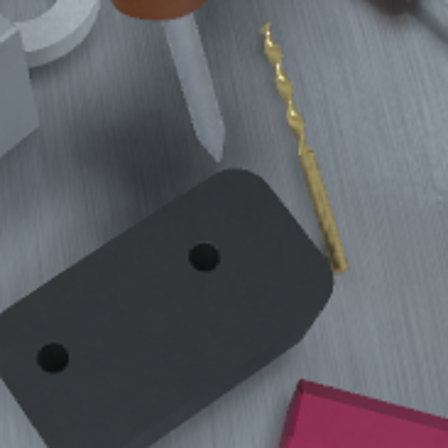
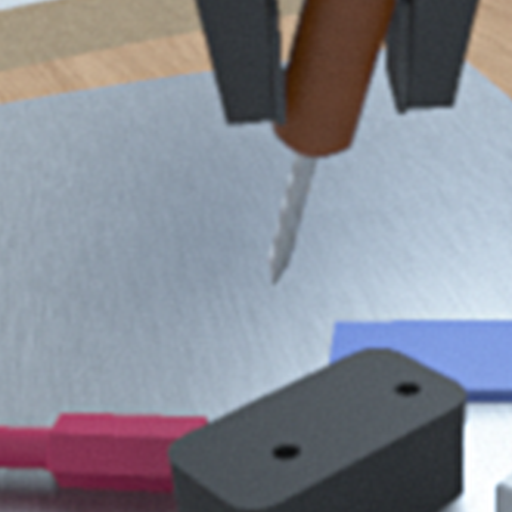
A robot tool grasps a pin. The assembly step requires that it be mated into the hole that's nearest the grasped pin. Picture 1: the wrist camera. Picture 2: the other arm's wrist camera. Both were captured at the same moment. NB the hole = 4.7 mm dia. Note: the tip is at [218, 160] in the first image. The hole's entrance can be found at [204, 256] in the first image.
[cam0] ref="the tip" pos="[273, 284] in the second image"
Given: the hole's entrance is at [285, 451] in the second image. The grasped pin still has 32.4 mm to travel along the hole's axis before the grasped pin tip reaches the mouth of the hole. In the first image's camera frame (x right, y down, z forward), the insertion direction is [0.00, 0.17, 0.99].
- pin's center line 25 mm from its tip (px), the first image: [175, 11]
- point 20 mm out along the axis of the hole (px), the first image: [214, 208]
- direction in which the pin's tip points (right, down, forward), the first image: [0.24, 0.41, 0.88]
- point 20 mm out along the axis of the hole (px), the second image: [276, 349]
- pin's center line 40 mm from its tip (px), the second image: [330, 68]
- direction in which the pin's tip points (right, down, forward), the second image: [-0.29, 0.62, 0.73]
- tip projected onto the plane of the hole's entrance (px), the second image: [289, 456]
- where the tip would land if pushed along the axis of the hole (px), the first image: [201, 248]
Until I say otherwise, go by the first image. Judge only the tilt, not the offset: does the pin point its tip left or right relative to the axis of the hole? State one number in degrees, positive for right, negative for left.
17
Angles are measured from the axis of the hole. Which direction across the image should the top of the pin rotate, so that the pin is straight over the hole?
Right
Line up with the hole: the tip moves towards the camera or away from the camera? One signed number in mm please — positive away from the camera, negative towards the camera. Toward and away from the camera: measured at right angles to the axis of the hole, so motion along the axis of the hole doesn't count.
-1
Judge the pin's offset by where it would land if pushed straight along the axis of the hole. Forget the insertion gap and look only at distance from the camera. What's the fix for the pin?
Move it toward the camera.
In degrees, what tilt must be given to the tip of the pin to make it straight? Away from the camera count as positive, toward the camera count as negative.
+12°
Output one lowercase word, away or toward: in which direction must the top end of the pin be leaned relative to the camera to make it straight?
toward
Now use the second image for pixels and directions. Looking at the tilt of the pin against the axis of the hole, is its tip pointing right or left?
left
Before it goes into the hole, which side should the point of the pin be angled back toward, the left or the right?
It should be angled back toward the right.
